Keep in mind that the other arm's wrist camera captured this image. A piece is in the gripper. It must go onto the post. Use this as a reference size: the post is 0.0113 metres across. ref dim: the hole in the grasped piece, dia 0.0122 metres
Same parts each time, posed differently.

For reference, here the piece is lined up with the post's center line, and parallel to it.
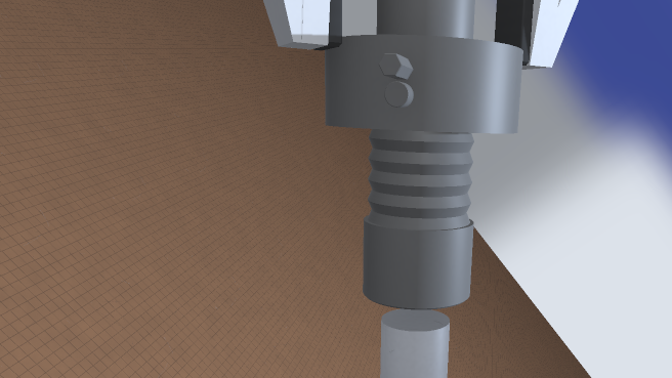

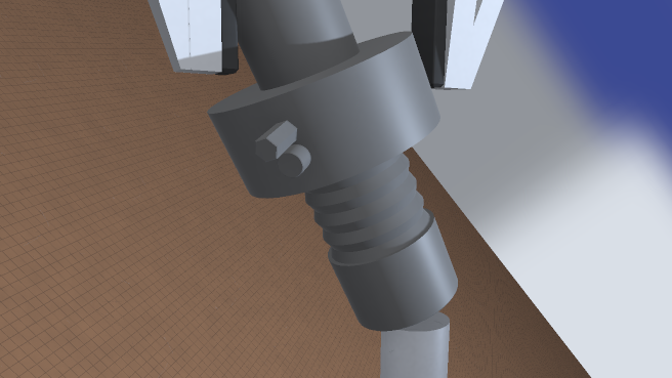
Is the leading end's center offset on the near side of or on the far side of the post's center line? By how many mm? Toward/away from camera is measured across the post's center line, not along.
0.6 mm to the near side
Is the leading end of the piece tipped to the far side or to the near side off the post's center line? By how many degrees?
13.4° to the far side
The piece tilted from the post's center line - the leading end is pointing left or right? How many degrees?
21.5° right
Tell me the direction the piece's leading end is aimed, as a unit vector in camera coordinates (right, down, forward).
[0.32, 0.84, 0.43]
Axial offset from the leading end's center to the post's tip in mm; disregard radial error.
3.7 mm

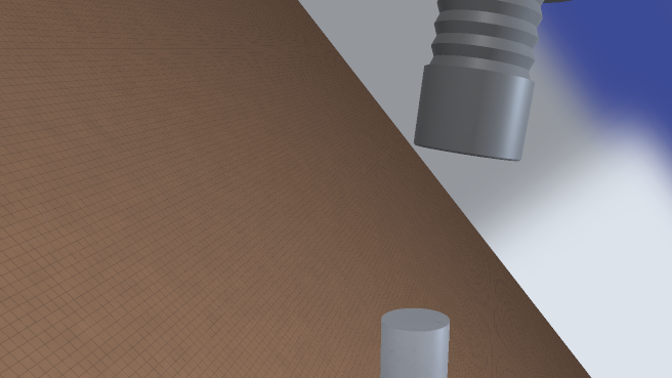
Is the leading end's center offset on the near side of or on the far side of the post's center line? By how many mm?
3.6 mm to the far side
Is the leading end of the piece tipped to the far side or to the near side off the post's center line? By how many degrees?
1.0° to the near side
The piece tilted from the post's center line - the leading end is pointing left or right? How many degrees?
6.2° left
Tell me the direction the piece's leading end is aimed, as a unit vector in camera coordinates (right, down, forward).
[-0.15, 0.97, 0.21]
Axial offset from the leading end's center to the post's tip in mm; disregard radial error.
27.2 mm

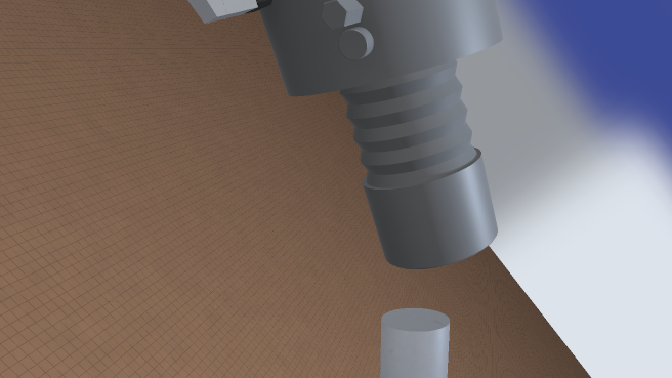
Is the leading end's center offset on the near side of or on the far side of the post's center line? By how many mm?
5.5 mm to the near side
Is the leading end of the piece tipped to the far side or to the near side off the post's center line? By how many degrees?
10.7° to the far side
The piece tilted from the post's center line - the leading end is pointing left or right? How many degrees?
16.0° right
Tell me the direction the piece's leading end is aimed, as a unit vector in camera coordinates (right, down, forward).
[0.23, 0.89, 0.40]
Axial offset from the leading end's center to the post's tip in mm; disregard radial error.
14.2 mm

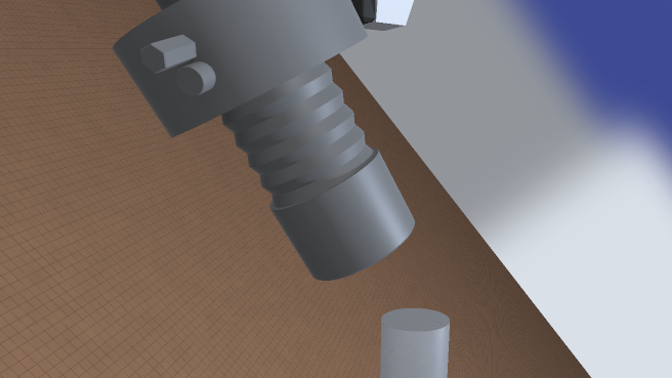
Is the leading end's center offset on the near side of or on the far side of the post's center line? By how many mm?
4.6 mm to the near side
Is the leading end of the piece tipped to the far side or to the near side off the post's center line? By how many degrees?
10.0° to the far side
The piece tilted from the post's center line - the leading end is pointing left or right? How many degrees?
27.9° right
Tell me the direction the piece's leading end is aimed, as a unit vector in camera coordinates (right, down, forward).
[0.42, 0.82, 0.39]
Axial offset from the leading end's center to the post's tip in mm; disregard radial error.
13.0 mm
